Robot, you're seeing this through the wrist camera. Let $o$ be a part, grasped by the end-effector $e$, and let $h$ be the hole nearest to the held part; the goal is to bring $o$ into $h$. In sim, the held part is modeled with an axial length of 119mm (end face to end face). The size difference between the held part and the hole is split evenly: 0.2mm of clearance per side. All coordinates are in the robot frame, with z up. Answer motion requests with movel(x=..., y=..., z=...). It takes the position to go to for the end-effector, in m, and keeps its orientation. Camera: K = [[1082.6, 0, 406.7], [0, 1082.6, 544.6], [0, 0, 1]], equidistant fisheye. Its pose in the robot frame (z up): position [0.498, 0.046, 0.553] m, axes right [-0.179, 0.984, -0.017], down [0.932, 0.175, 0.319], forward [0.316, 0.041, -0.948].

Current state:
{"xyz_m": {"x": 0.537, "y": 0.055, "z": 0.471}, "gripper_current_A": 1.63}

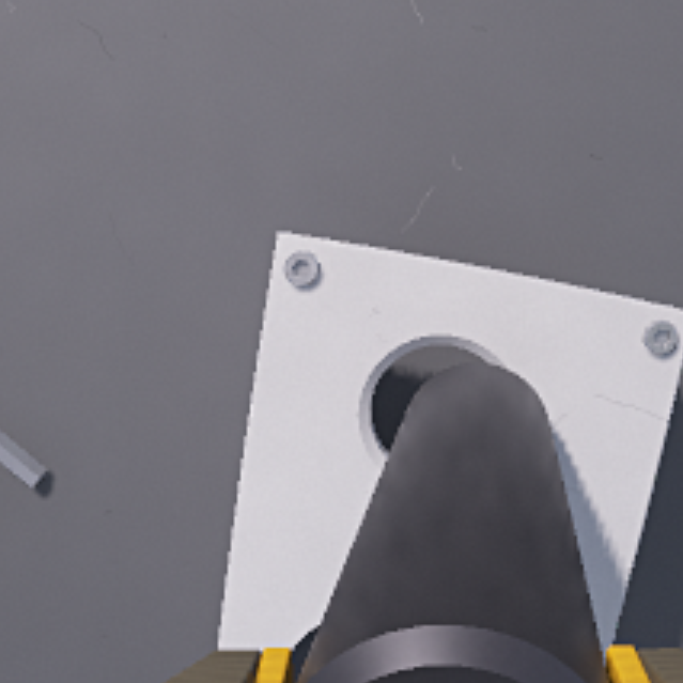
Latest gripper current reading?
1.63 A

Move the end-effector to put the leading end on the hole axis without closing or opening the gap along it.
movel(x=0.537, y=0.049, z=0.471)
